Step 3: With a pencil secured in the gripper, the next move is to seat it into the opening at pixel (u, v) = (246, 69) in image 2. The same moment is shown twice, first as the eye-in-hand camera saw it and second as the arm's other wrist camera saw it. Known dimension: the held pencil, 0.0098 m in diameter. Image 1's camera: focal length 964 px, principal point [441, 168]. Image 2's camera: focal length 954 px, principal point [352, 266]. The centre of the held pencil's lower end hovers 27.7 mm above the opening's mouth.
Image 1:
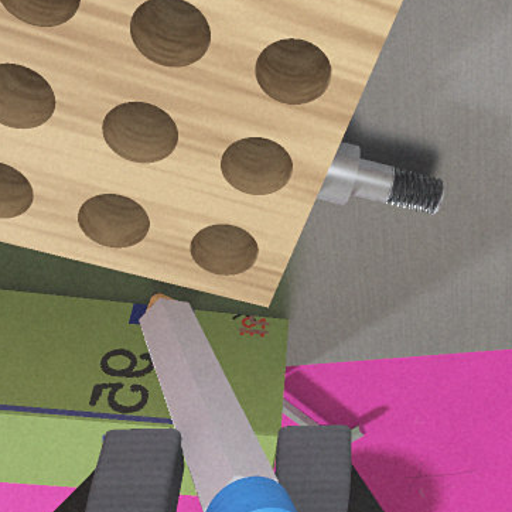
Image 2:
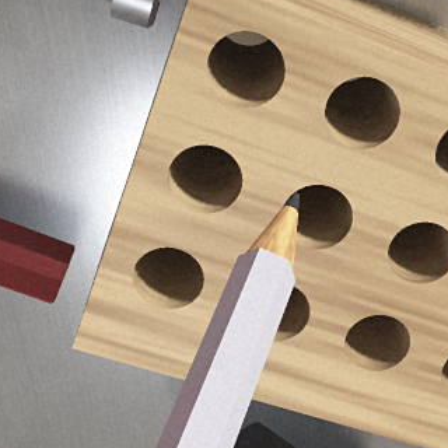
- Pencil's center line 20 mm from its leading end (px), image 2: [259, 286]
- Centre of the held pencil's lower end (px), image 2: [296, 194]
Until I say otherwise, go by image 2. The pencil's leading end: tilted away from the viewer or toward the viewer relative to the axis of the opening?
Toward
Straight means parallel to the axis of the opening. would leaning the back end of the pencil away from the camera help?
no
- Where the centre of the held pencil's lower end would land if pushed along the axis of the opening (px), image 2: [291, 136]
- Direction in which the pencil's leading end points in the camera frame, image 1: [-0.39, -0.19, 0.90]
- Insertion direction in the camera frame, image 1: [-0.08, -0.58, 0.81]
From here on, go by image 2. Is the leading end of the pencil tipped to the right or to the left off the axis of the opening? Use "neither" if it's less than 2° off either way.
Right
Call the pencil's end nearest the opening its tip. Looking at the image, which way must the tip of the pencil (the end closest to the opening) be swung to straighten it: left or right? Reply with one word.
left
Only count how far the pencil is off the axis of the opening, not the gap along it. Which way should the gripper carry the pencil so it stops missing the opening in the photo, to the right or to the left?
It should carry it to the left.
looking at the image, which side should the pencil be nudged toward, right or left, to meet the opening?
left
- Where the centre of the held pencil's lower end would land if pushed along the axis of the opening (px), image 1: [177, 203]
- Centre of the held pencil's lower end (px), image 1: [155, 294]
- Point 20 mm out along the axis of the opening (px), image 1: [214, 315]
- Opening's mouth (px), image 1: [224, 250]
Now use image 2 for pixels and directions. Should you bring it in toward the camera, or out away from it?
In toward the camera
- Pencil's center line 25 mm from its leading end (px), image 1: [175, 341]
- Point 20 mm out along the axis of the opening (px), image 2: [244, 105]
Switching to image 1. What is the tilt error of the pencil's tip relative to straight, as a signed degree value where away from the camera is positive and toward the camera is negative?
+27°
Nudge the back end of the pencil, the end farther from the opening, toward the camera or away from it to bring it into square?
Away from it
